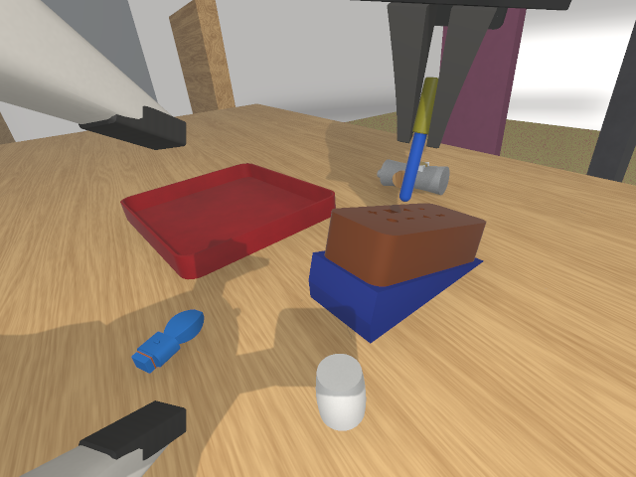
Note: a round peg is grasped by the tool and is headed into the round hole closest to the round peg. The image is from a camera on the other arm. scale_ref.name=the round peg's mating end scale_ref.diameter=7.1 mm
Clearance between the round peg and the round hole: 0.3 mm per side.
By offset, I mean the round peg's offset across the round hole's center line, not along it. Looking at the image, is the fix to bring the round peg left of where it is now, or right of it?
The fix is to bring it left.
